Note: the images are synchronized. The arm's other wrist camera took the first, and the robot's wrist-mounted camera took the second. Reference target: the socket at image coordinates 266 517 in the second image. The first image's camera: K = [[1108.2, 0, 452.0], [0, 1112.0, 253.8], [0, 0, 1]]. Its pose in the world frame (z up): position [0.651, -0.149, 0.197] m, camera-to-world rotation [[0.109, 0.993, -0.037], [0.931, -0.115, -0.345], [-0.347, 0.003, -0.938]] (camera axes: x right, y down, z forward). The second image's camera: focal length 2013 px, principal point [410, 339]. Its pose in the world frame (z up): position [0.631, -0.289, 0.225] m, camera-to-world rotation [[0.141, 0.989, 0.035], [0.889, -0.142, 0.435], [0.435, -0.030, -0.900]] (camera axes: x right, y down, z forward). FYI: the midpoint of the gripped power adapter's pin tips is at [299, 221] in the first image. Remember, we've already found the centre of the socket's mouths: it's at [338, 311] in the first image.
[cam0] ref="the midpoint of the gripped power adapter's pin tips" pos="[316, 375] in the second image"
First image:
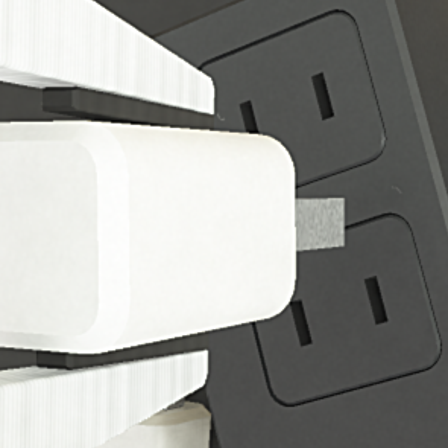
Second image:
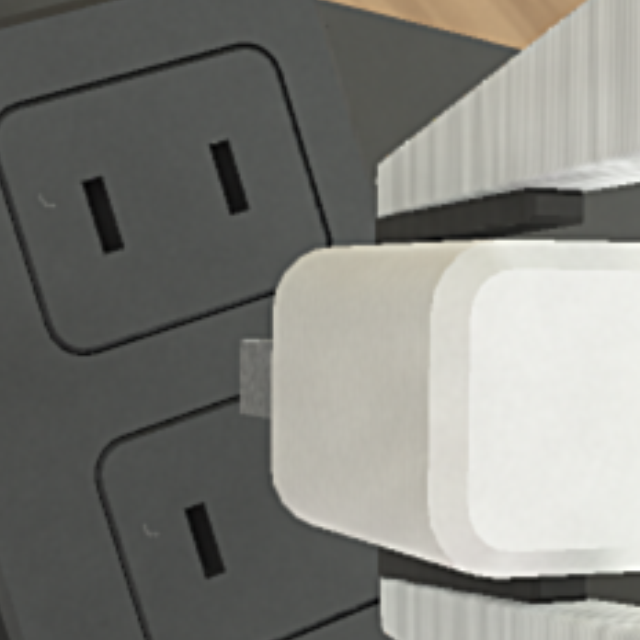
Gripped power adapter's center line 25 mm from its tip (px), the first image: [188, 227]
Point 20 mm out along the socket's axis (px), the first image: [269, 319]
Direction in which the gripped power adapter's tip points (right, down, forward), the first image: [0.39, -0.06, 0.92]
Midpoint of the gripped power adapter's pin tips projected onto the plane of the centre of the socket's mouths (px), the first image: [339, 223]

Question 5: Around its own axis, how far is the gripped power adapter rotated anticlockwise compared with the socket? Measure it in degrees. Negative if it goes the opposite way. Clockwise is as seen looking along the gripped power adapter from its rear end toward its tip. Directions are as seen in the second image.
-18

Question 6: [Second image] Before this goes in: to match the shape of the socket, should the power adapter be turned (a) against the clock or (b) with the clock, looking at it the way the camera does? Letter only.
a
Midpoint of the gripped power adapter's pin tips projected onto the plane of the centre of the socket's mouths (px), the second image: [264, 377]
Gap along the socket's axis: 0.012 m
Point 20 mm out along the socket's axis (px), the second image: [354, 529]

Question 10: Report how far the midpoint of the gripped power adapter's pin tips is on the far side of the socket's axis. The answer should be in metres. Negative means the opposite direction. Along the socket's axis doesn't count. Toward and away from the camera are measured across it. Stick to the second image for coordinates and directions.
-0.001

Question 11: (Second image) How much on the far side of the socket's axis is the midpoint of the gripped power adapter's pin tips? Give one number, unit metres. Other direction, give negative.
-0.001

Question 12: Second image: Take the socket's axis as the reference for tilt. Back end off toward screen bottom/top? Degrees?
Toward screen bottom, 3°
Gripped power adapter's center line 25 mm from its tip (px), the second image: [433, 389]

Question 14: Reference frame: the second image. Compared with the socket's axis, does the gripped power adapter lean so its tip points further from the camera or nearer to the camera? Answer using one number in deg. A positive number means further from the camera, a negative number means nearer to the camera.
2

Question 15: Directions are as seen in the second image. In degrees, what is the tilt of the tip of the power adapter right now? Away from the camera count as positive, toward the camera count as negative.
+2°

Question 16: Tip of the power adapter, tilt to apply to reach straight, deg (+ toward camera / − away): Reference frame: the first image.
-2°

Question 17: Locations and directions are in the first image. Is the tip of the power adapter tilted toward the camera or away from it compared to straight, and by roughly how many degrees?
Toward the camera, 2°

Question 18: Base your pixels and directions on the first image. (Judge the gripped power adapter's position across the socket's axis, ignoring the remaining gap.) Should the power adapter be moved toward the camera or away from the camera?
away from the camera

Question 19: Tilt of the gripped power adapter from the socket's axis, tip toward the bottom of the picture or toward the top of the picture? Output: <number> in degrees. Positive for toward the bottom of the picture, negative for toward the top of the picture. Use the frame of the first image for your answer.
-3

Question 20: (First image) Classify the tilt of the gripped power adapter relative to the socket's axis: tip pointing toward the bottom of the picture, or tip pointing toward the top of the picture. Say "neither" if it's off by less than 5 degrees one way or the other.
neither
